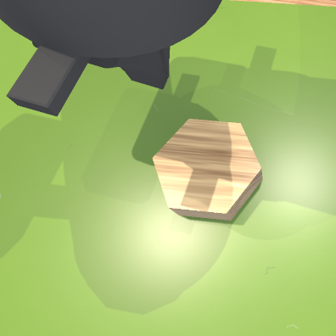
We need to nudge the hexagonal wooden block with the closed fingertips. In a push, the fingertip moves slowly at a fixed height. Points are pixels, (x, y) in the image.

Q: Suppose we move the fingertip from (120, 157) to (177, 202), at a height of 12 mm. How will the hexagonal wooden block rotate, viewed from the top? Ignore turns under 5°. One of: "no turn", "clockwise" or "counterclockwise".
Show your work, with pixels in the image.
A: In the image, it goes mostly right.
The center of mass is at (209, 169).
The push's line passes below the center of mass.
Pushing right, below the center of mass, turns it counterclockwise.
Answer: counterclockwise
